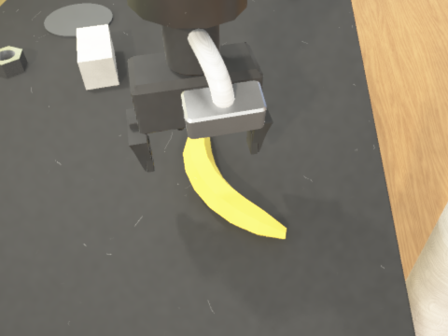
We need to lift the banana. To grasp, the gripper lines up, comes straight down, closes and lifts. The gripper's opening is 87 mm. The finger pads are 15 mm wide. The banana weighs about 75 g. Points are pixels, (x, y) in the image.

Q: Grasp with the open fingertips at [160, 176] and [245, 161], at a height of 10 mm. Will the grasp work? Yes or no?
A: Yes
